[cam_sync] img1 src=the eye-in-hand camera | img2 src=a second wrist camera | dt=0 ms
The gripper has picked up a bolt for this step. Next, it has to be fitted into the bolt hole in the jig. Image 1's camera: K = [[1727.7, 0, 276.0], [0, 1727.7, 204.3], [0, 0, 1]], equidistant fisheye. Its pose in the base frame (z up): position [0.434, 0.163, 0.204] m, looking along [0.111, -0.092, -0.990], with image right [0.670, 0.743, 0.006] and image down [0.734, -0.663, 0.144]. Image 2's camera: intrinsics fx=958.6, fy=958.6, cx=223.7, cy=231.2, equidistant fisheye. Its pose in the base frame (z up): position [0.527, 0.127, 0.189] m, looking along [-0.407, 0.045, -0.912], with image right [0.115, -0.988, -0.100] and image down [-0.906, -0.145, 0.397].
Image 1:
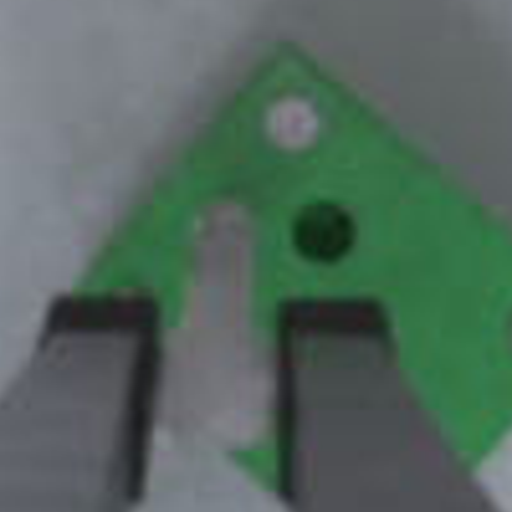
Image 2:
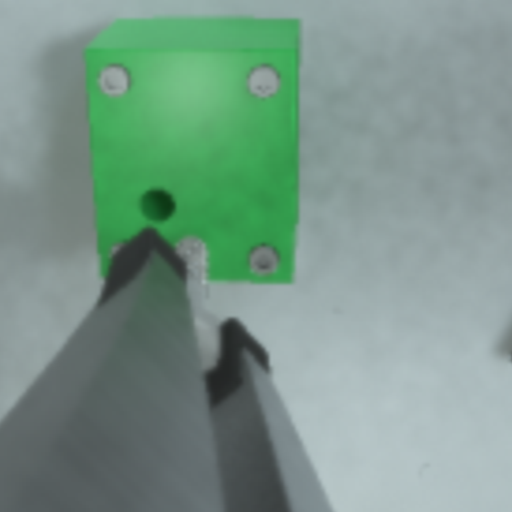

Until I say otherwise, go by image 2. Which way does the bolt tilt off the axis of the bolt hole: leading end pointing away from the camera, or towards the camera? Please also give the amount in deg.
away, 8.1 deg
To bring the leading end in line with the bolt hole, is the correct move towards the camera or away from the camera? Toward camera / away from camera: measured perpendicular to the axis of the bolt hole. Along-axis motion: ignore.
towards
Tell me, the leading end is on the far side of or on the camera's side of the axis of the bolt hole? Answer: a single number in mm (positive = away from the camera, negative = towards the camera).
6
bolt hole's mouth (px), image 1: (324, 232)
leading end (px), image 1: (222, 228)
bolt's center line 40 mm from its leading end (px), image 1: (214, 383)
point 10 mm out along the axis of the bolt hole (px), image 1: (327, 249)
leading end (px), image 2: (191, 251)
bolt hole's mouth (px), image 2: (157, 205)
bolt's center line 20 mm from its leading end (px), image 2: (188, 290)
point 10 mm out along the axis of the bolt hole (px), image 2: (148, 226)
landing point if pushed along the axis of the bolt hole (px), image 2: (192, 248)
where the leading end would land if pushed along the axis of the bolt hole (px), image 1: (223, 225)
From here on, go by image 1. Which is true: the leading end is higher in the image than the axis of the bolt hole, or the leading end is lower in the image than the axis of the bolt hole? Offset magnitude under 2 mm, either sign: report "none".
none
